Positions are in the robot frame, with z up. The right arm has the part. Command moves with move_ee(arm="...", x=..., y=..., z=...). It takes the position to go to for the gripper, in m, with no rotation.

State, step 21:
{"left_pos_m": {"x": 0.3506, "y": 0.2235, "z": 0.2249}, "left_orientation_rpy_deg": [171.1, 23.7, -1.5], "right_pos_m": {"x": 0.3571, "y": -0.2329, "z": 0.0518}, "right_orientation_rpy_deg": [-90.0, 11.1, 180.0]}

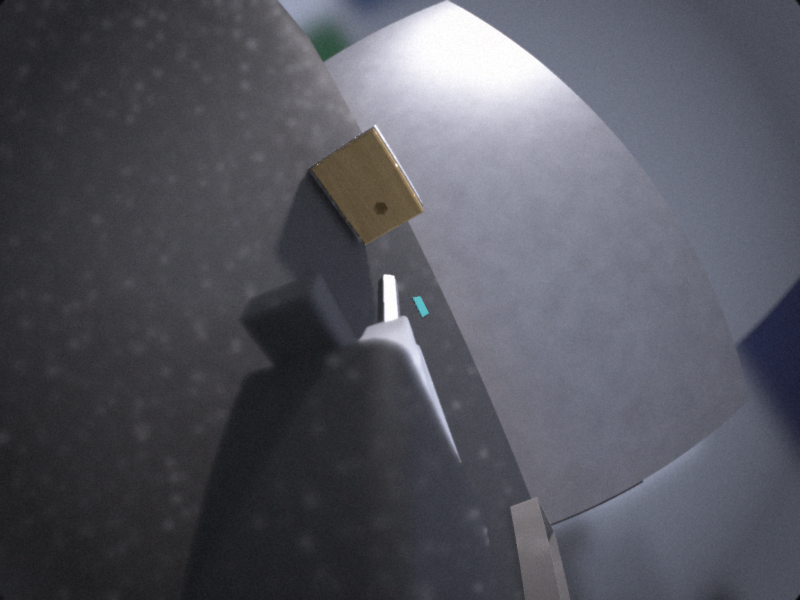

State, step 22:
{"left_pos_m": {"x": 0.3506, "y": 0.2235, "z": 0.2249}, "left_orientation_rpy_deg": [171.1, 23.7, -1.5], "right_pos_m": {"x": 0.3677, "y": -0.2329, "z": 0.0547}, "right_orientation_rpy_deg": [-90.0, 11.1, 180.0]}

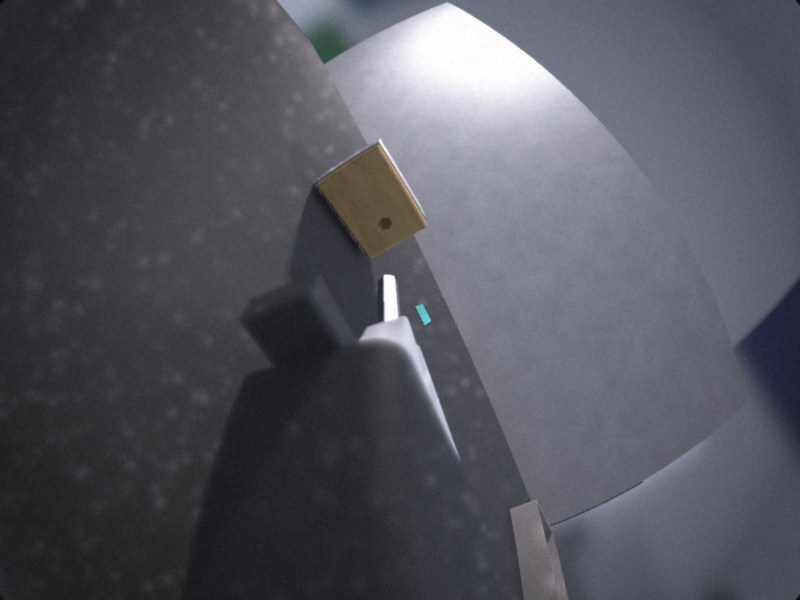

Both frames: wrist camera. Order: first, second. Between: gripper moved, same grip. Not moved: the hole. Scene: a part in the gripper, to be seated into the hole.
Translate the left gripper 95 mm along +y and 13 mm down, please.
move_ee(arm="left", x=0.3506, y=0.3185, z=0.2119)
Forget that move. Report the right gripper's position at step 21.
{"x": 0.3571, "y": -0.2329, "z": 0.0518}
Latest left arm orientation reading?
[171.1, 23.7, -1.5]
